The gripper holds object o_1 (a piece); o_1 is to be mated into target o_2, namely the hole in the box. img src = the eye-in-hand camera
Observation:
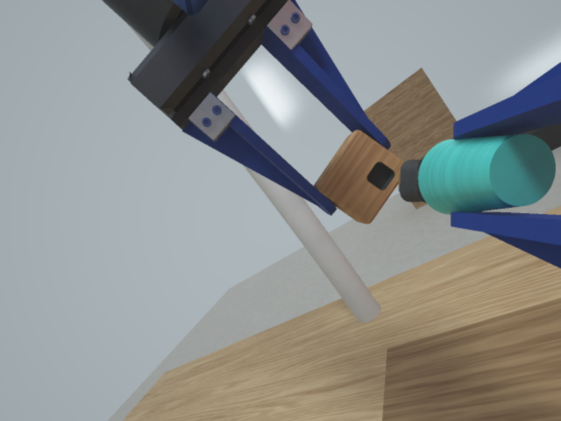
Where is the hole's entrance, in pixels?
(380, 176)
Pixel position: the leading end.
(408, 181)
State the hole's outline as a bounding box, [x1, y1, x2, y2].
[365, 160, 396, 191]
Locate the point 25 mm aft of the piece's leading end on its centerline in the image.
(437, 178)
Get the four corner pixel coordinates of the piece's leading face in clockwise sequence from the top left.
(398, 171), (419, 170), (418, 192), (398, 192)
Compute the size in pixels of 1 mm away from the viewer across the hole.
1.8
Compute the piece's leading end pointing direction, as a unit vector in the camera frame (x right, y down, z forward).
[-0.02, -0.08, 1.00]
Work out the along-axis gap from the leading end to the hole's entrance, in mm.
18.4
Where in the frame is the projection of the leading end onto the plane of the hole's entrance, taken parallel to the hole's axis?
(393, 183)
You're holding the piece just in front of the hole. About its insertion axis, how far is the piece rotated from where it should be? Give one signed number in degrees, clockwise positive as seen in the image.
-35°
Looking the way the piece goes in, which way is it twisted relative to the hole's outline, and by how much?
Counterclockwise, 35°
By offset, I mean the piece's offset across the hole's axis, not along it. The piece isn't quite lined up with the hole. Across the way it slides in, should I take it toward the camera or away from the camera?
toward
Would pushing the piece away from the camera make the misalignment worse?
Yes
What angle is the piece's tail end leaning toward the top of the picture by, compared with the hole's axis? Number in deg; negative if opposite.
-1
